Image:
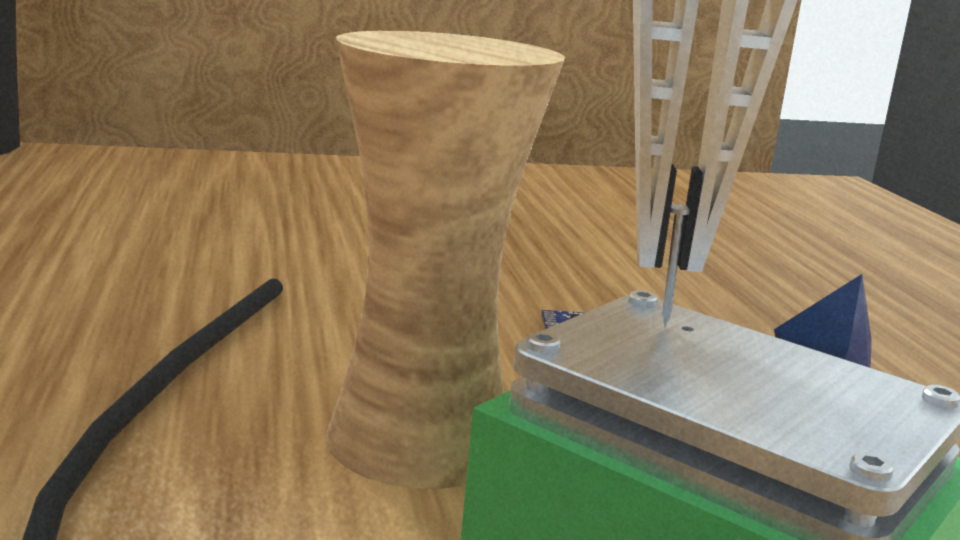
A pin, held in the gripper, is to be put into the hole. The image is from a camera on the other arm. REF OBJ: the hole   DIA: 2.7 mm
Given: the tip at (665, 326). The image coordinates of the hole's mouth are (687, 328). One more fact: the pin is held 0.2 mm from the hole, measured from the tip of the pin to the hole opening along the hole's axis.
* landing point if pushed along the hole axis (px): (665, 327)
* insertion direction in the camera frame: [-0.09, 0.94, 0.32]
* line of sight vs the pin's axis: 69°
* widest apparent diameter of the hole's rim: 13 px
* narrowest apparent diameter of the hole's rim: 4 px
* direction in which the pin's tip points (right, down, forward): [-0.06, 0.95, 0.32]
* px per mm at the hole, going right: 4.7
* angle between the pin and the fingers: 2°
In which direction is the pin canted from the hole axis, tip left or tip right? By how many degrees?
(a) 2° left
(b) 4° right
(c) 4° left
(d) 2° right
d
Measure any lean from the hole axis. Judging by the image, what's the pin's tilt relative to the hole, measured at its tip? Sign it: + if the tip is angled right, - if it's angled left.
2°
